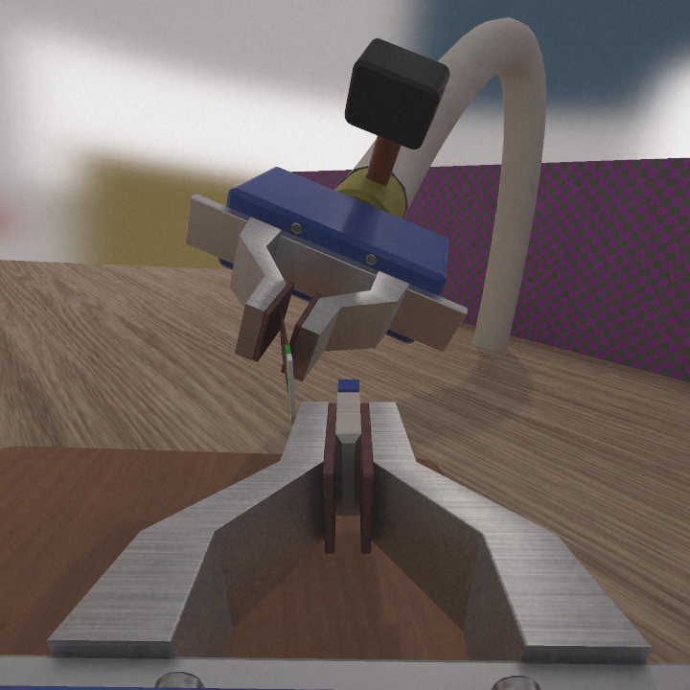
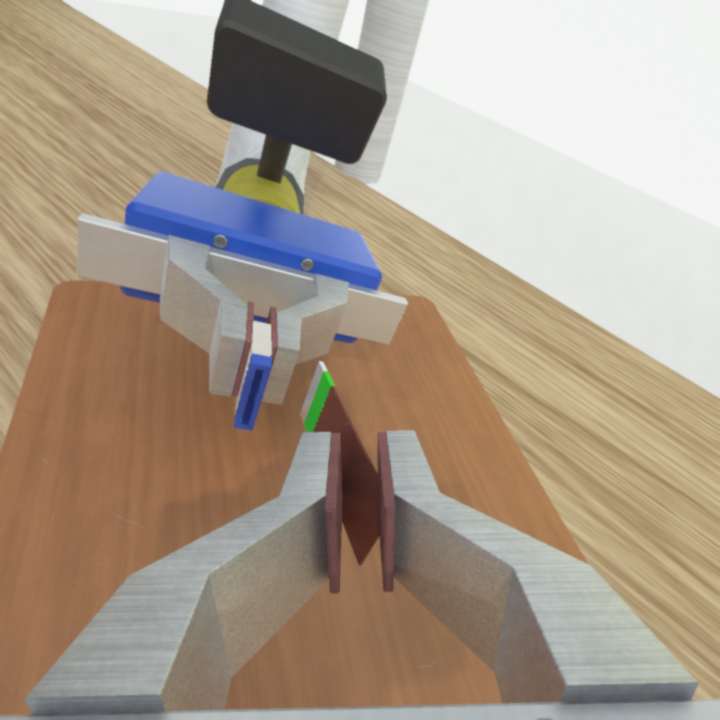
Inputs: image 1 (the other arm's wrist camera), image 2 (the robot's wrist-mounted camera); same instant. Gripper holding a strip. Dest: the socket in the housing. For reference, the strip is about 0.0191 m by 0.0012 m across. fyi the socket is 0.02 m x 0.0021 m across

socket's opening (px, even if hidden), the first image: x=348, y=416
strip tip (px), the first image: x=292, y=393
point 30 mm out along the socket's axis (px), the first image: x=348, y=364
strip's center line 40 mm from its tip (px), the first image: x=282, y=334
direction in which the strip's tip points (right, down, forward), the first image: [0.20, 0.41, -0.89]
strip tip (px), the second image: x=311, y=388
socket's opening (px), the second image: x=252, y=399
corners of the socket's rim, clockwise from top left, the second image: x=256, y=369, x=264, y=371, x=248, y=425, x=240, y=424
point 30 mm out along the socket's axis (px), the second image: x=248, y=485
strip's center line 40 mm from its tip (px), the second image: x=363, y=510
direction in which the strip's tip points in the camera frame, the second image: [-0.36, -0.60, 0.71]
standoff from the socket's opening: 0.4 mm
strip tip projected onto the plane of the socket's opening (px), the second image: x=310, y=387
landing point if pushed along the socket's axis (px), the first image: x=291, y=393
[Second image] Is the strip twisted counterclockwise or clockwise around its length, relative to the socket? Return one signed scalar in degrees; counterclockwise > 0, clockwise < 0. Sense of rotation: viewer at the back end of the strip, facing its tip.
0
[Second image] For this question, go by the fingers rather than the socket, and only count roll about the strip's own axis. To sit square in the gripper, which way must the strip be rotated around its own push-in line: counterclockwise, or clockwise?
It must be rotated counterclockwise, by 22 degrees.
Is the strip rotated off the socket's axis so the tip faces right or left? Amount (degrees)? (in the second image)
left, 12°
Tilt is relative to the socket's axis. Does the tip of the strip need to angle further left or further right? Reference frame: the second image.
Further right
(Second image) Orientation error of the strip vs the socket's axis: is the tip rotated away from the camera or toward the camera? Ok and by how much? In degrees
toward, 4°
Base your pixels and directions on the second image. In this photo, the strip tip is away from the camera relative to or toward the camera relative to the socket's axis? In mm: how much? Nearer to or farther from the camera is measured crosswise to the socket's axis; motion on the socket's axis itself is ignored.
toward, 2.7 mm
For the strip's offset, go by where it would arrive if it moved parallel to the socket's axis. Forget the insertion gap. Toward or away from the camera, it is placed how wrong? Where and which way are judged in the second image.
Too much toward the camera
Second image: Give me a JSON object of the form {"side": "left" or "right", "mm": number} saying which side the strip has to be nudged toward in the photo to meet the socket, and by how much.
{"side": "left", "mm": 16.3}
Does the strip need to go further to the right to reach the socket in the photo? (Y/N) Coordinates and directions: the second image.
N
